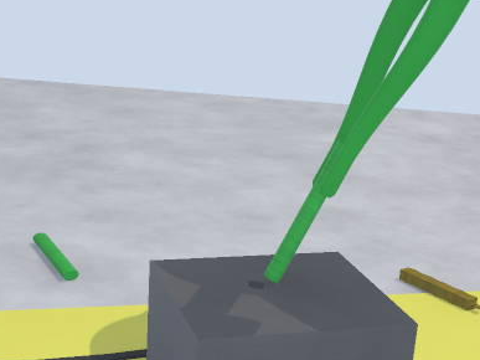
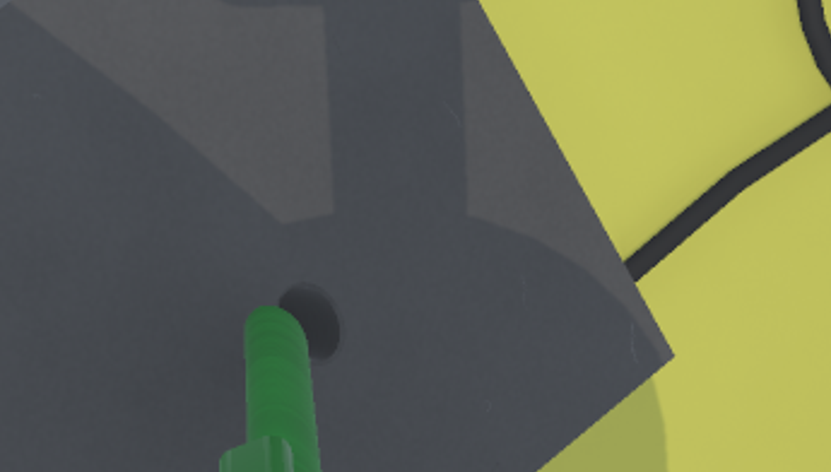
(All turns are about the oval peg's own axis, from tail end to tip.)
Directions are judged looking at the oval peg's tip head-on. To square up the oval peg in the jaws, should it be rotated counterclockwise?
Yes

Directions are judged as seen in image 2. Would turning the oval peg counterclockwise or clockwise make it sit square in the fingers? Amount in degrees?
Clockwise, 5°
